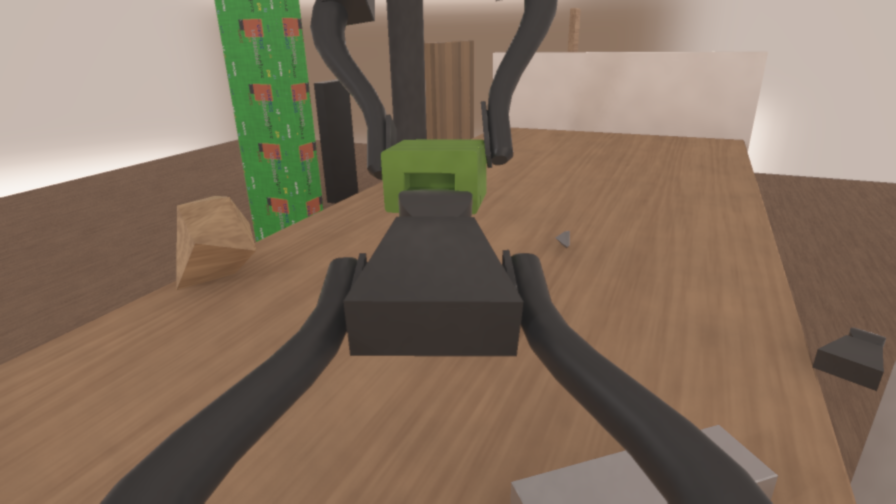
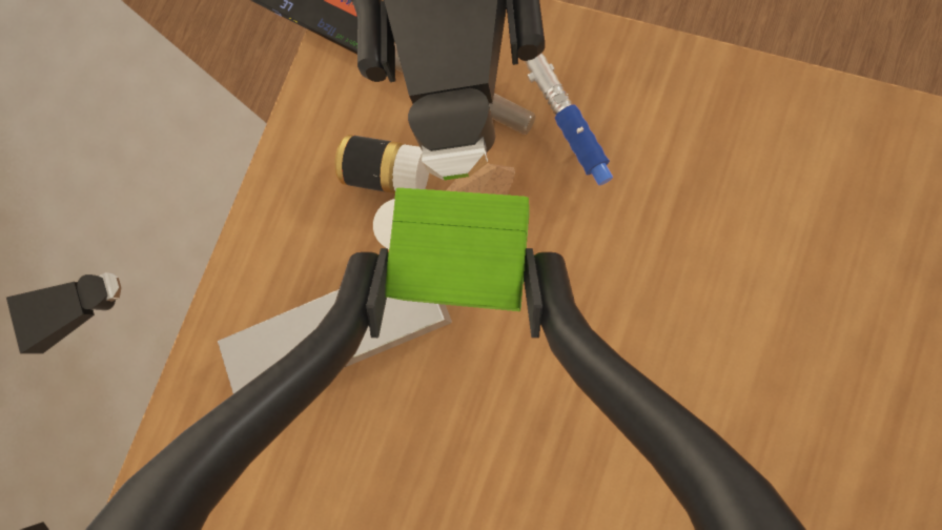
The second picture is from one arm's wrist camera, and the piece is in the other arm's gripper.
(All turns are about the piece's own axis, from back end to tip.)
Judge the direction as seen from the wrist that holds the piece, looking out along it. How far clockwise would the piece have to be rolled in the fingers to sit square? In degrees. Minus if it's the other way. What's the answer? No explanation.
-2
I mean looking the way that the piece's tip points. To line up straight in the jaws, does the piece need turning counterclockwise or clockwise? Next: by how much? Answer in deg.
Counterclockwise, 2°
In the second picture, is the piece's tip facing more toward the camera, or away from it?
Toward
